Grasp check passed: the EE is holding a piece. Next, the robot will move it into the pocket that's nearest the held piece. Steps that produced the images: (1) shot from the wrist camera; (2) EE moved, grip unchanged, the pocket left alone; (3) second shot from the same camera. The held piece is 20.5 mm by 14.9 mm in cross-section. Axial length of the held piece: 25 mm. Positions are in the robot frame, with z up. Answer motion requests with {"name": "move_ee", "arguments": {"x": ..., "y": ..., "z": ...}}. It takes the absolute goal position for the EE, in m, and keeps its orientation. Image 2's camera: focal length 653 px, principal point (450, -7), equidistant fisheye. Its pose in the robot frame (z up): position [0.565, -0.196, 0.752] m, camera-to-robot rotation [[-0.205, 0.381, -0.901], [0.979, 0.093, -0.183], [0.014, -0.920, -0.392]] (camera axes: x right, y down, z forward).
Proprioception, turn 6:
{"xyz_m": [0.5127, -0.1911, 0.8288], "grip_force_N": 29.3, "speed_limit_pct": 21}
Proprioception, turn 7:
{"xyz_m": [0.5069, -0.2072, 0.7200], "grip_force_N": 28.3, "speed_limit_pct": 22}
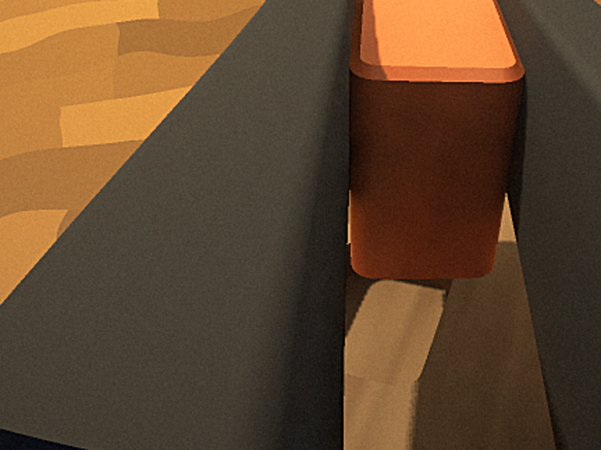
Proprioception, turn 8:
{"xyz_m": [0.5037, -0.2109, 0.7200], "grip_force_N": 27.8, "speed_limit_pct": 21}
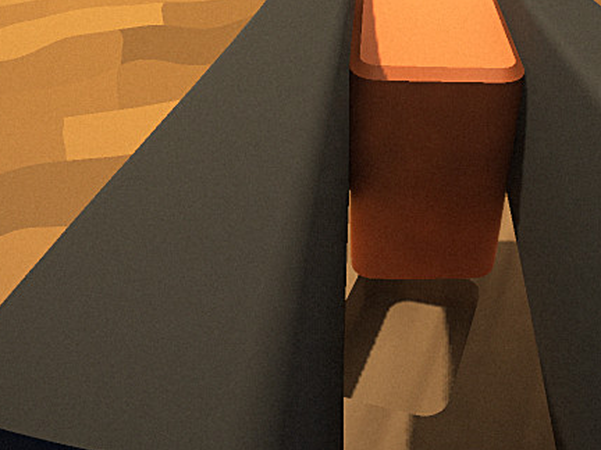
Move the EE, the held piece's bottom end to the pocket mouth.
{"name": "move_ee", "arguments": {"x": 0.5117, "y": -0.2113, "z": 0.7083}}

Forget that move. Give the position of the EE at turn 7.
[0.5069, -0.2072, 0.7200]
